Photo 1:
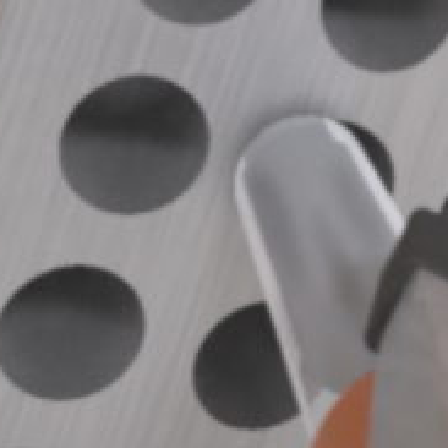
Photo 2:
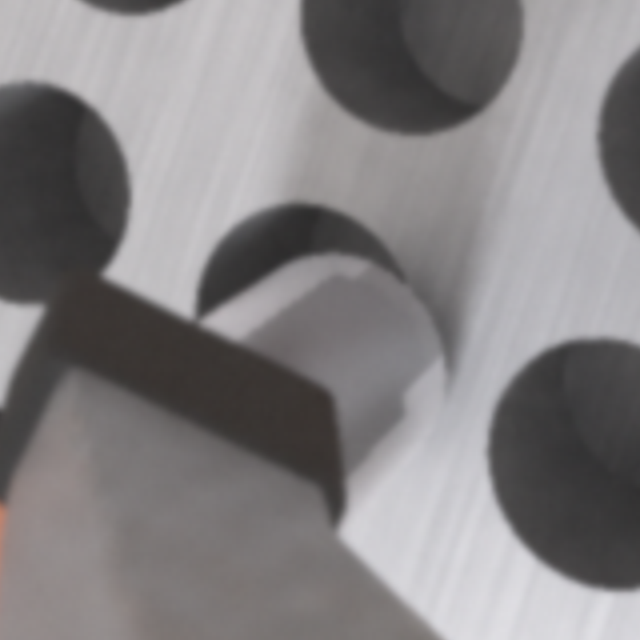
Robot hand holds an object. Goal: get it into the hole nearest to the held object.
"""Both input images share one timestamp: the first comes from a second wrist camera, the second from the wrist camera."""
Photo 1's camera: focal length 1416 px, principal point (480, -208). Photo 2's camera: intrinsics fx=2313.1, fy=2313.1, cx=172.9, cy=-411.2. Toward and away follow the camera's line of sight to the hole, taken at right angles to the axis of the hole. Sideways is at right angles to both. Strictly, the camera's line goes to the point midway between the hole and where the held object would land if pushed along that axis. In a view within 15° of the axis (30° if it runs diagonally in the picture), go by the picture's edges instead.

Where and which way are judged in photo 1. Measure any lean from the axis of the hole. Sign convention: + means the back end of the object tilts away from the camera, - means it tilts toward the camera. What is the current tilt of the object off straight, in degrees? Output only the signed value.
-3
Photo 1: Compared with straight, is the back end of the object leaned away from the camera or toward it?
Toward the camera
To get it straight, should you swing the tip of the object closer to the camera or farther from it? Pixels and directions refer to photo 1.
closer
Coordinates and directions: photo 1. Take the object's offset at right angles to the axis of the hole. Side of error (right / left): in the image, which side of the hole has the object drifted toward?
Left
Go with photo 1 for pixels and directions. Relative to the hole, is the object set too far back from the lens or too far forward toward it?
Too far forward toward the lens, 4 mm.
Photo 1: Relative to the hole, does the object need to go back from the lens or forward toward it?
Back from the lens, 4 mm.
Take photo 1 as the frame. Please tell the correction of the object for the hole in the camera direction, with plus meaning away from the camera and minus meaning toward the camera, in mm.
+4 mm
